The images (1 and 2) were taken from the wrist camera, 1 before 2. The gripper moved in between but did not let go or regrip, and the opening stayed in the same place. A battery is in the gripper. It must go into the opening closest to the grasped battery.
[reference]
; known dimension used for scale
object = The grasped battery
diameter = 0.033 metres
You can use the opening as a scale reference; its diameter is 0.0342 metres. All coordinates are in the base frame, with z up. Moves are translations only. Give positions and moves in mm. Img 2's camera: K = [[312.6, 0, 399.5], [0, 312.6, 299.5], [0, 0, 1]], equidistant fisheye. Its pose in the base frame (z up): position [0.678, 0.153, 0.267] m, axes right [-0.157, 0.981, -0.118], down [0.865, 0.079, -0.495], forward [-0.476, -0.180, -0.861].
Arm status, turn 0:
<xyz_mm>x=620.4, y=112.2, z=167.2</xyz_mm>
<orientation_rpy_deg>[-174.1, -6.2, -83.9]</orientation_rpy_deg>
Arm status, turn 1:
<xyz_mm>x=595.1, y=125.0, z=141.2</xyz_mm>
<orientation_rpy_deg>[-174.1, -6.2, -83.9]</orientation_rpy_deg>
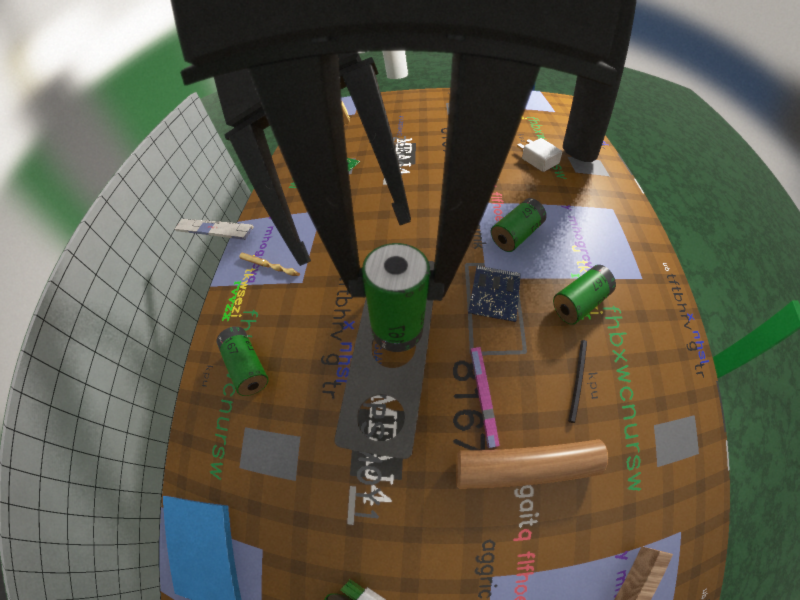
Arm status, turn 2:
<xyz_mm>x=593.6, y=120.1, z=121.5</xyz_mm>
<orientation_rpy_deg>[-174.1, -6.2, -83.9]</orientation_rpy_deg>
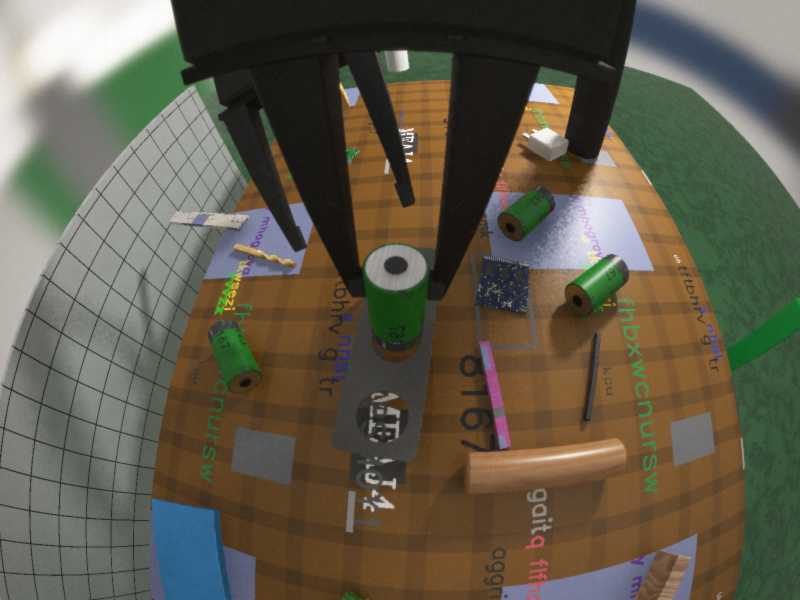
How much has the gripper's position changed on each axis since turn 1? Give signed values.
x=-1.5, y=-4.9, z=-19.7
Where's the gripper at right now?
x=593.6, y=120.1, z=121.5
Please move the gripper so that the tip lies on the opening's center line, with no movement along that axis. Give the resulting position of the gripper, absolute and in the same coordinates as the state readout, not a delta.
x=593.8, y=117.0, z=121.5
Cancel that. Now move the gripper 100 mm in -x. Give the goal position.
x=493.6, y=120.1, z=121.5
